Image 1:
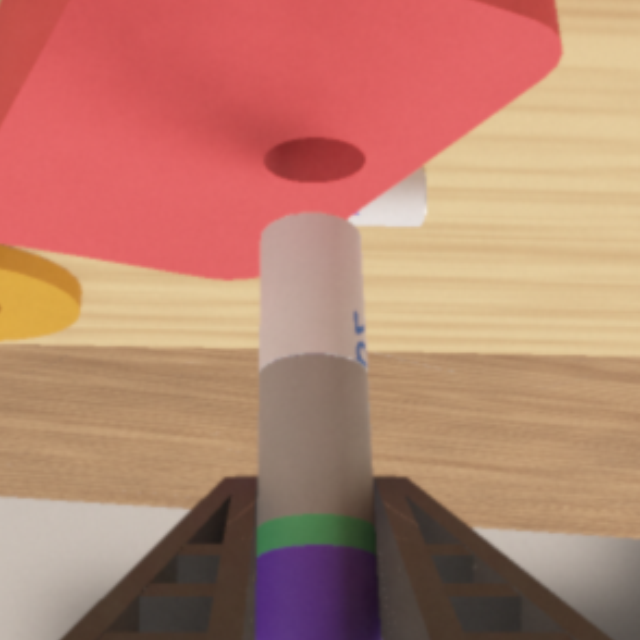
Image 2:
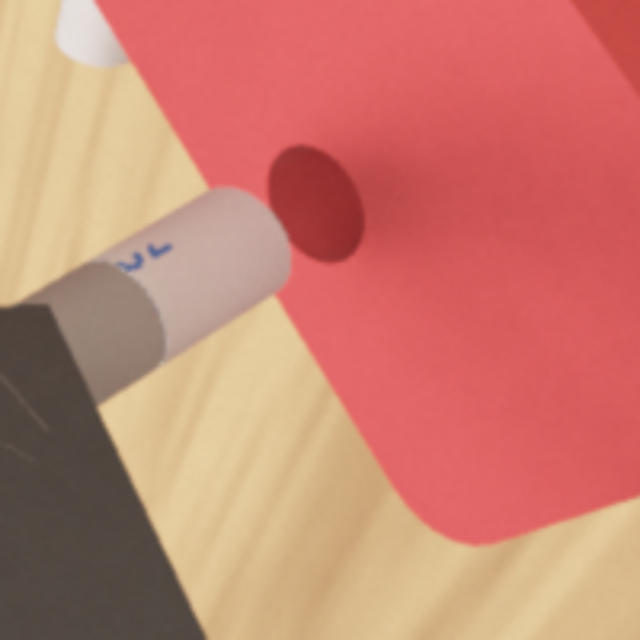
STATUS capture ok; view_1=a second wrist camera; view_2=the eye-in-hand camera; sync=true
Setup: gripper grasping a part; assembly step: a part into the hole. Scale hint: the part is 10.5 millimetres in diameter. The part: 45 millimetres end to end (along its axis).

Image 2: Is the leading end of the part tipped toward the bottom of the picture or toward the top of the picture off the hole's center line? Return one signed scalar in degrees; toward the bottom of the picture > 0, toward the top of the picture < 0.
-6

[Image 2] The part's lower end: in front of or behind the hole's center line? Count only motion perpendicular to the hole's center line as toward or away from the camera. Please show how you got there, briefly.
Image 2: leading end at (243, 240), hole at (314, 204)
Image 1: leading end at (310, 235), hole at (314, 161)
Let g be the gap along the axis, d the offset away from image 2's camera, and s the offset downward in image 2
s ≈ 0.4 mm
In image 2 it looks 6.4 mm out along the axis: 0.77 g + 0.64 d = 6.4
In image 1 it looks -0.5 mm across the axis (right is positive): 0.79 d + 0.61 s = -0.5
Solving: g = 9.1 mm, d = -0.9 mm
So: In front

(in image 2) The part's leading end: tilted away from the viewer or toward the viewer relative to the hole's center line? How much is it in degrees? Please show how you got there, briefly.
If it were straight, the part would be seen about 53° from end-on
It's seen about 49° from end-on
Its tail end leans 53 - 49 = 4° toward the viewer, so its leading end points away from the viewer
So: 4° away
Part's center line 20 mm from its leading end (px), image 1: (314, 421)
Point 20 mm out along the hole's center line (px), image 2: (135, 283)
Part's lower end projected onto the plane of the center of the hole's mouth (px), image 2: (322, 205)
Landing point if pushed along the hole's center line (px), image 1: (309, 157)

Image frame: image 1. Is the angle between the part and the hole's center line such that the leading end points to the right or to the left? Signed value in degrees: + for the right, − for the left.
0
